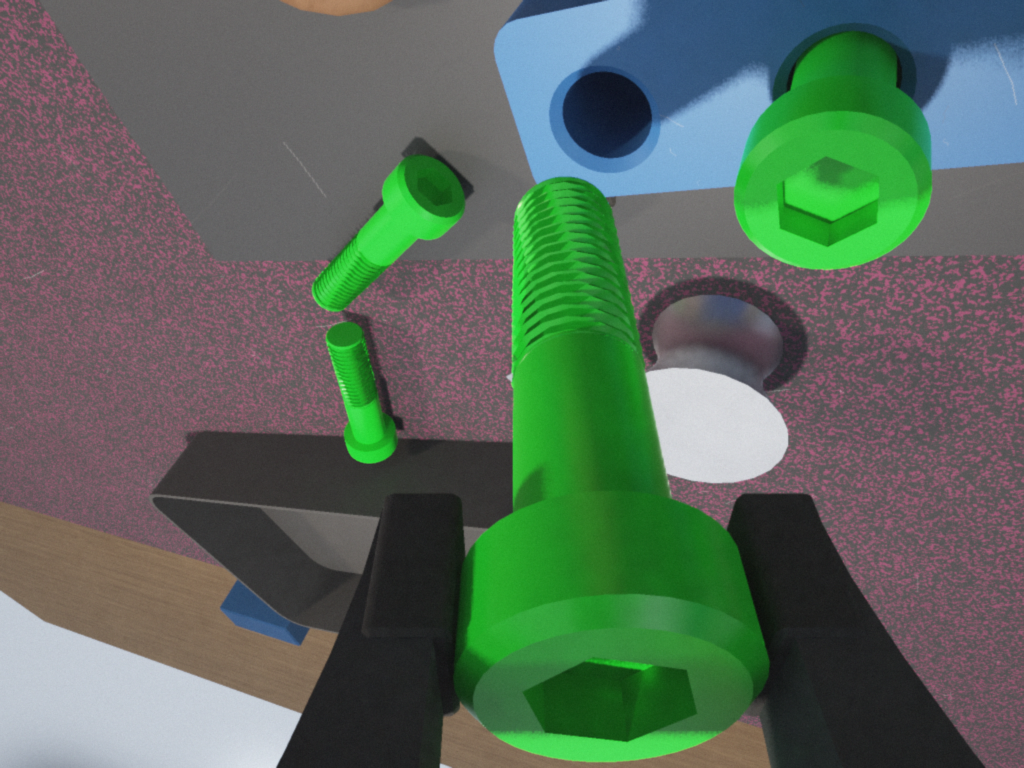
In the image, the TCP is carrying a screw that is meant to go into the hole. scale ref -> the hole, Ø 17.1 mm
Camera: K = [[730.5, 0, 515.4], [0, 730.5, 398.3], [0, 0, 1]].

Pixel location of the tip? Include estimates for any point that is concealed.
(562, 221)
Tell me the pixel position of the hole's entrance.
(603, 122)
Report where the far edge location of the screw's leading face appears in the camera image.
(547, 259)
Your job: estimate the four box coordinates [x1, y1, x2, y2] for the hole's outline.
[559, 76, 649, 163]
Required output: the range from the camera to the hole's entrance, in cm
14.5 cm
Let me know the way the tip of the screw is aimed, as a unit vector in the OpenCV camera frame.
[0.00, -0.66, 0.75]
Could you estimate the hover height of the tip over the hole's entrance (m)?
0.0312 m
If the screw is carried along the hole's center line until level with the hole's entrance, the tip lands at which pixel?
(612, 120)
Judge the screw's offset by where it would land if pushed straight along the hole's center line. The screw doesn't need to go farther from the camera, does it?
Yes, it does.
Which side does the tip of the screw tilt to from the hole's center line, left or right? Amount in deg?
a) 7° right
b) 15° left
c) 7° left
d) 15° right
b
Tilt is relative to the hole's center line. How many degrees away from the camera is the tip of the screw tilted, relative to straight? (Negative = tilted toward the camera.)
16°
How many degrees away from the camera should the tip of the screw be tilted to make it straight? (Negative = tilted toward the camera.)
-16°
